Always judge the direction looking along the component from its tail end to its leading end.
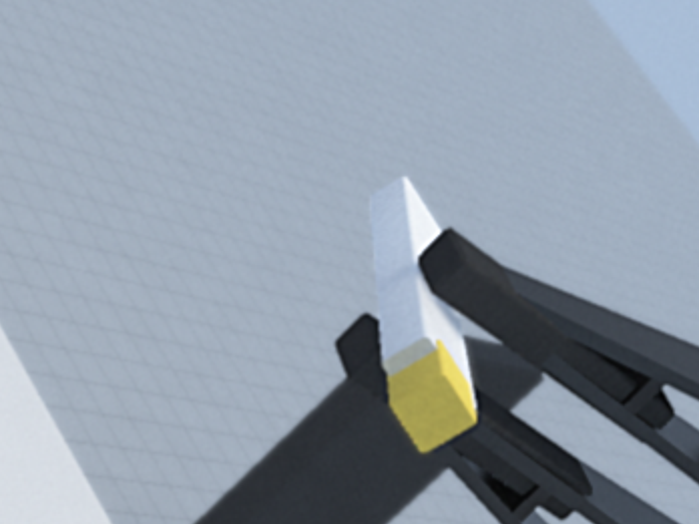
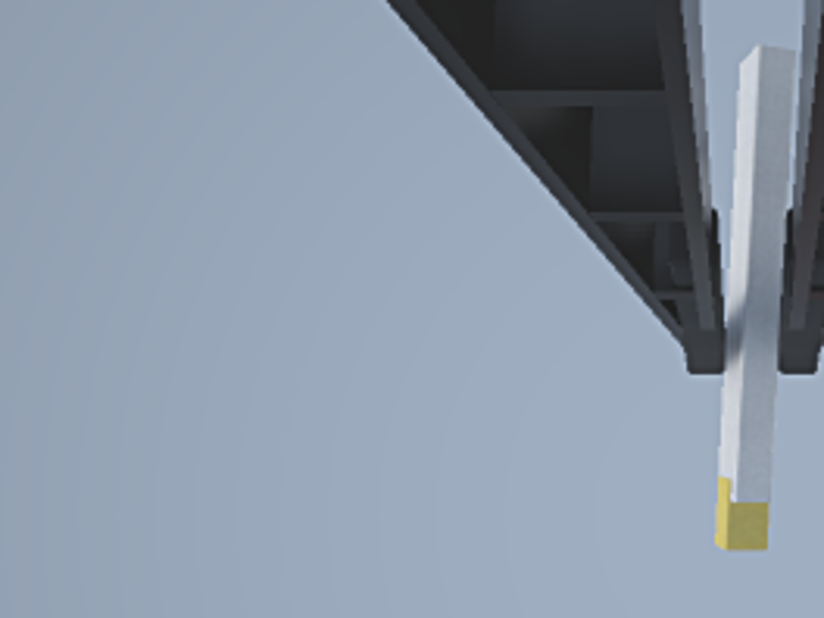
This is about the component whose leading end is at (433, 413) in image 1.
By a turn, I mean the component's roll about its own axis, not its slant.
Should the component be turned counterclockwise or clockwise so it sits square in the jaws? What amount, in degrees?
clockwise, 16 degrees
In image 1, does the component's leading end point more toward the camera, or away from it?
toward
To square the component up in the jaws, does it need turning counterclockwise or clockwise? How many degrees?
clockwise, 16 degrees
